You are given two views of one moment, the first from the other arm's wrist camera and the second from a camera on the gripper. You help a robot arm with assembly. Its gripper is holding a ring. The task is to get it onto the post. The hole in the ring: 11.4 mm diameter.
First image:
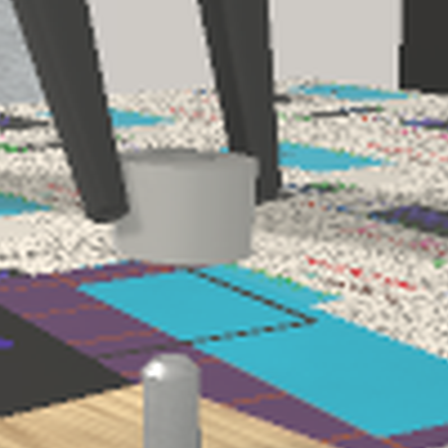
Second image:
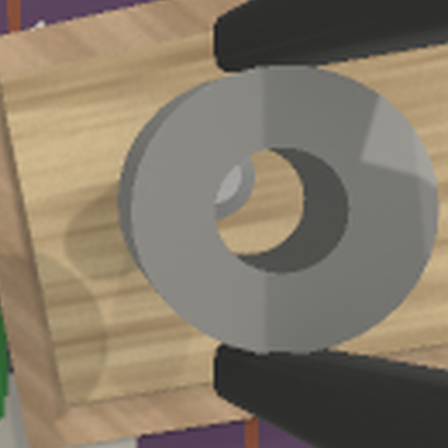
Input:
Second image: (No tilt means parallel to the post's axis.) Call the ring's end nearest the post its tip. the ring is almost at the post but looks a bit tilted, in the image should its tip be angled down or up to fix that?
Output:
its tip should be angled down.

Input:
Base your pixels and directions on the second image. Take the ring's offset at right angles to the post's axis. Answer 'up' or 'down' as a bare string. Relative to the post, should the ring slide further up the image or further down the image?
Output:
up
